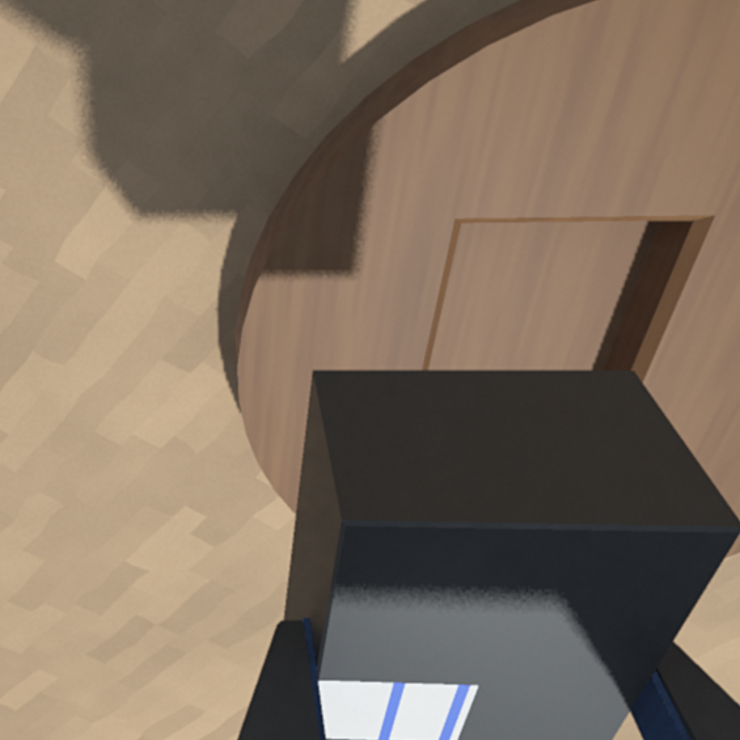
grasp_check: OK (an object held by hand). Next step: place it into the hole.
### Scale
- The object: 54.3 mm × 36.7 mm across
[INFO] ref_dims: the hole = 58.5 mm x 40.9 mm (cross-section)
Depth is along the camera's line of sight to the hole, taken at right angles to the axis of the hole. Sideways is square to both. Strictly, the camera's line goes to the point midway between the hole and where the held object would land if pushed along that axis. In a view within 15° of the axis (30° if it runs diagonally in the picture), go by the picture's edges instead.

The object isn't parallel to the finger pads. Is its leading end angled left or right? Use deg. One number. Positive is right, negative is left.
0.0

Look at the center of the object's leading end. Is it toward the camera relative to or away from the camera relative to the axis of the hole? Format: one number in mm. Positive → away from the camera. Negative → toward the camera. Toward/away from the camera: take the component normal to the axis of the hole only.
-31

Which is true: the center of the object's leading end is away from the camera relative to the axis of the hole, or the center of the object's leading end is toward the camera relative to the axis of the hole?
toward

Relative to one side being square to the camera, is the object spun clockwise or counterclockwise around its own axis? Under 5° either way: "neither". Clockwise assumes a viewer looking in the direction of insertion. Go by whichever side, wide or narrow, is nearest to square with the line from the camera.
clockwise
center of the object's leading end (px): (428, 523)
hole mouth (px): (538, 356)
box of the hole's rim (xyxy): [411, 225, 699, 461]
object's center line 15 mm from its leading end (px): (457, 616)
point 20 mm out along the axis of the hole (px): (575, 421)
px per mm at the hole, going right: 5.4
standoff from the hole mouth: 58 mm
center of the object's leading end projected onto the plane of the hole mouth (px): (359, 297)
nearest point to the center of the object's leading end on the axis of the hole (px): (674, 593)
